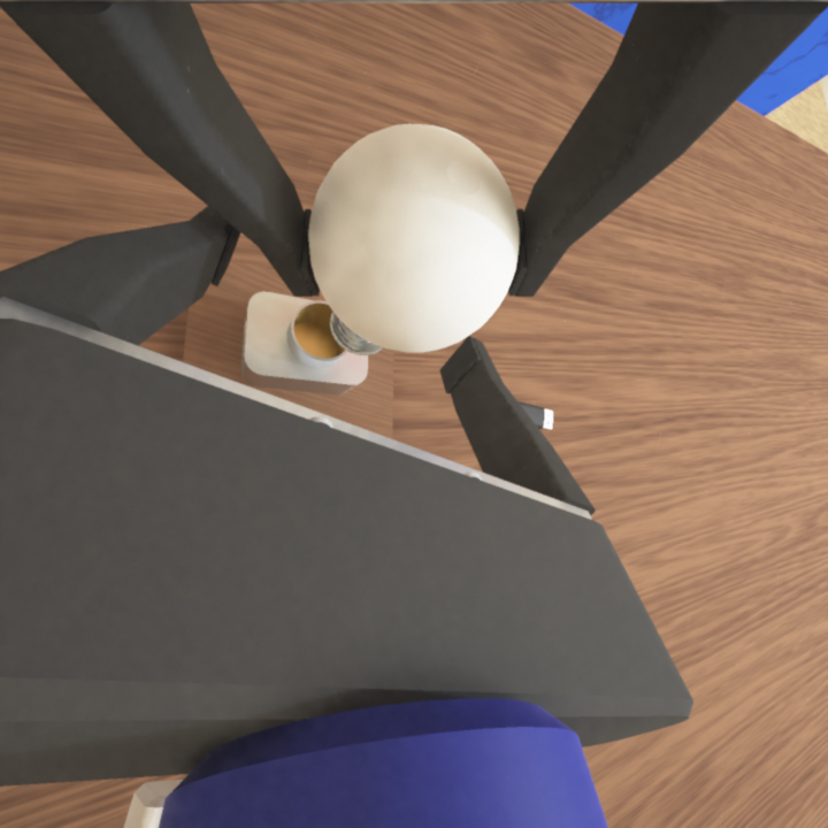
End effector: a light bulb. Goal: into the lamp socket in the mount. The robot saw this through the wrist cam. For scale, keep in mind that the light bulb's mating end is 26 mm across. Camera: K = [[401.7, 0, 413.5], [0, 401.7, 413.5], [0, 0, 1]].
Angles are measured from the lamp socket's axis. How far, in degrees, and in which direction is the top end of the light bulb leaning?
3° to the left
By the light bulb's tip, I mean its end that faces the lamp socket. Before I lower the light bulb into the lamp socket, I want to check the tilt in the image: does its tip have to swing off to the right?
No
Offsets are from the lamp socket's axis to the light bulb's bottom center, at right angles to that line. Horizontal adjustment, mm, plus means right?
-9 mm
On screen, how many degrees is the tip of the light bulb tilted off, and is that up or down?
2°, down
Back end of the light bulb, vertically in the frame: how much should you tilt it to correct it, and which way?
2°, down
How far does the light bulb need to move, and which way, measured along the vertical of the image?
7 mm toward the top
